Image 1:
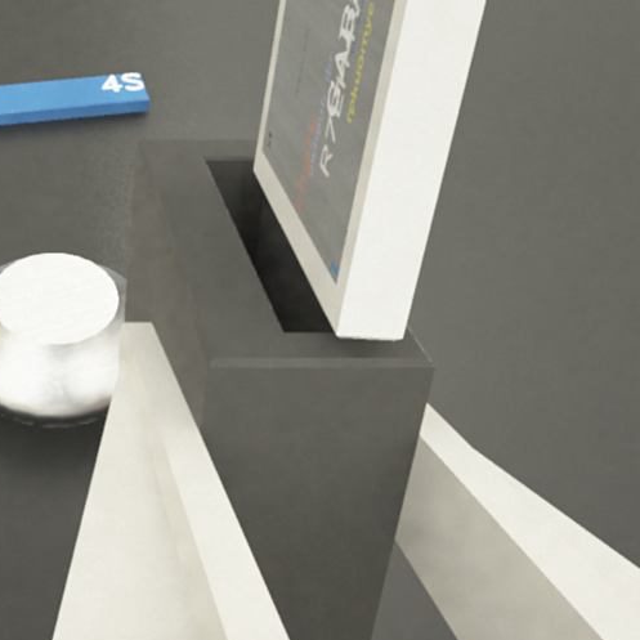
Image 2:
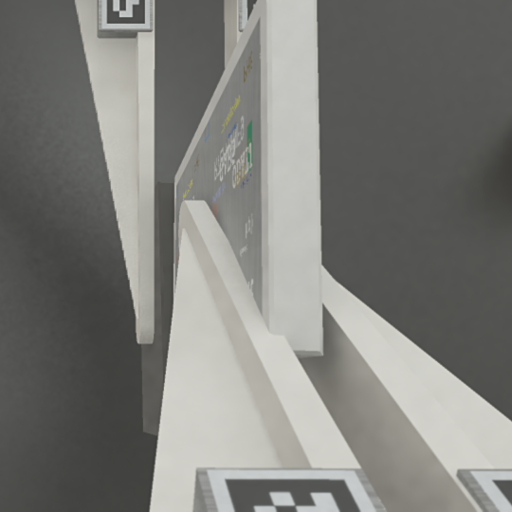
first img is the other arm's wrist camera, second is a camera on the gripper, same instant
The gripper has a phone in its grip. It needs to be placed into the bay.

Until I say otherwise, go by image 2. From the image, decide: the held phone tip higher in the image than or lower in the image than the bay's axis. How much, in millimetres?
8.7 mm higher
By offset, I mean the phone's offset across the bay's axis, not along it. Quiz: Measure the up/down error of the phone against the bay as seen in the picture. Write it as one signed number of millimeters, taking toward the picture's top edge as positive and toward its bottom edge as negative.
+8.7 mm
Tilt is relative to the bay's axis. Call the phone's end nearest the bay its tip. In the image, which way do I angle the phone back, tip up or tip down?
Tip down
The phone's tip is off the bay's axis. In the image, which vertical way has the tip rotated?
Up
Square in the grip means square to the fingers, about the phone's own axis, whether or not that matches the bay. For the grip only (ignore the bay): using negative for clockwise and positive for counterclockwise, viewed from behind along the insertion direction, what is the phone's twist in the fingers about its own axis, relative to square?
-2.0°
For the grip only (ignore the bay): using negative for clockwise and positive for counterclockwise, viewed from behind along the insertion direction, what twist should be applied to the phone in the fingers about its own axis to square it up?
2.0°
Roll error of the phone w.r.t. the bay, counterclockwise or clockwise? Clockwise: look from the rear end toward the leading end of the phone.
Clockwise
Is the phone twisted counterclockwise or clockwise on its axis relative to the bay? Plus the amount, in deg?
2.0 deg clockwise
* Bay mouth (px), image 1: x=275, y=230
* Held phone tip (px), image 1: x=315, y=244
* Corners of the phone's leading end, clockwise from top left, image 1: x=257, y=175, x=297, y=177, x=394, y=340, x=339, y=337
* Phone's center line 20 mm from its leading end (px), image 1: x=343, y=96
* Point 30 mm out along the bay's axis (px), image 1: x=306, y=13
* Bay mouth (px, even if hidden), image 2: x=196, y=301
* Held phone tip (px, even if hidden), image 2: x=186, y=271
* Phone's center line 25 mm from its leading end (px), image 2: x=198, y=258
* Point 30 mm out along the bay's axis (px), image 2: x=217, y=287
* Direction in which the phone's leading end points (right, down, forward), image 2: [0.05, 0.17, 0.98]
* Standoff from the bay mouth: 1.7 mm
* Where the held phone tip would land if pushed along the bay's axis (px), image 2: x=185, y=272
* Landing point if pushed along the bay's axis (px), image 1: x=313, y=256
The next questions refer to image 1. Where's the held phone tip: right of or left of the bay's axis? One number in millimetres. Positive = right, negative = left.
5.5
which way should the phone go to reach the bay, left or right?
left
